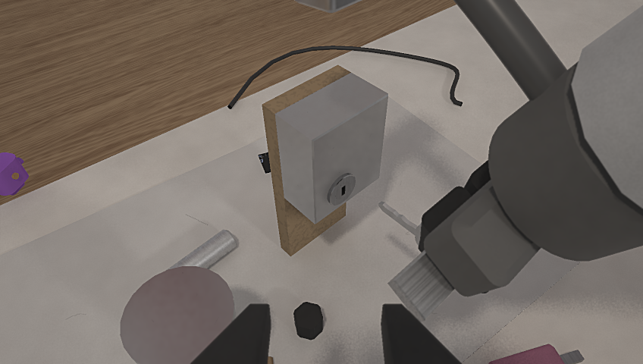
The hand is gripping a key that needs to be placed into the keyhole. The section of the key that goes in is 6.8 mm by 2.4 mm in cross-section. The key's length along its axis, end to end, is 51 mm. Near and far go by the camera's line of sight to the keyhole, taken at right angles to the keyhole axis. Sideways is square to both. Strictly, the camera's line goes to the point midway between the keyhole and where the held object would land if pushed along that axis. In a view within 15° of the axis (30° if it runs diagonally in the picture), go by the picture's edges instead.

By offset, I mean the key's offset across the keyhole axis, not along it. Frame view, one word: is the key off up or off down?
up

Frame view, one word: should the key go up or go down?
down
